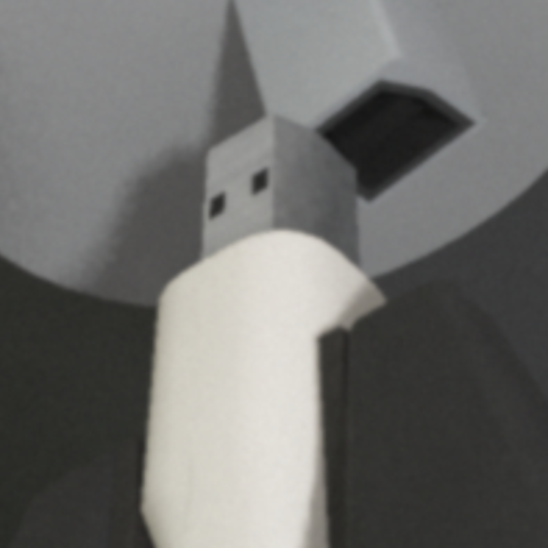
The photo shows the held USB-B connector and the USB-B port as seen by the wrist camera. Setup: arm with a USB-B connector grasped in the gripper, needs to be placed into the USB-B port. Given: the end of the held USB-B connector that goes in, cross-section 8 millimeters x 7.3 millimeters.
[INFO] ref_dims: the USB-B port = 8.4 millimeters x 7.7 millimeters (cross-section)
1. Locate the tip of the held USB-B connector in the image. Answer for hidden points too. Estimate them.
x=274, y=161

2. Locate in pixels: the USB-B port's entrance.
x=382, y=136

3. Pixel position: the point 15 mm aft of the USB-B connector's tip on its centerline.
x=273, y=346

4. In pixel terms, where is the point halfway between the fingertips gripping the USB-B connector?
x=254, y=405

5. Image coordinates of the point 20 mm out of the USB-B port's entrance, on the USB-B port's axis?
x=472, y=388

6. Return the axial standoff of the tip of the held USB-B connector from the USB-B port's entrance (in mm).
3

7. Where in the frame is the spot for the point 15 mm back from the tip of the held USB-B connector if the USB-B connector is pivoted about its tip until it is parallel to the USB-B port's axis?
x=329, y=355

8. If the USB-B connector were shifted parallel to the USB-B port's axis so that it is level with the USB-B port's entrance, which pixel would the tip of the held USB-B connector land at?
x=266, y=133

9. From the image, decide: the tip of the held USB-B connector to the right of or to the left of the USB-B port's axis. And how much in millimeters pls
8 mm left

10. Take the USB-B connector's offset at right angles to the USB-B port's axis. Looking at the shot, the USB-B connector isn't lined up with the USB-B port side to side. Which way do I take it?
Right

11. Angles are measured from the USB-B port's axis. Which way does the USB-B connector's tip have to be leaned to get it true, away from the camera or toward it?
Toward

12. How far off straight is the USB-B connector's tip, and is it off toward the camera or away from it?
8°, away from the camera

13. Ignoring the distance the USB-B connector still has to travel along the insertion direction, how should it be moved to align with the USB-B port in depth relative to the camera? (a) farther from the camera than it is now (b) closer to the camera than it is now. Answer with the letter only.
a

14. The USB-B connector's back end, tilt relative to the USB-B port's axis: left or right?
Left

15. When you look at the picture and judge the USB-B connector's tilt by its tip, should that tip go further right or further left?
The tip should go further left.
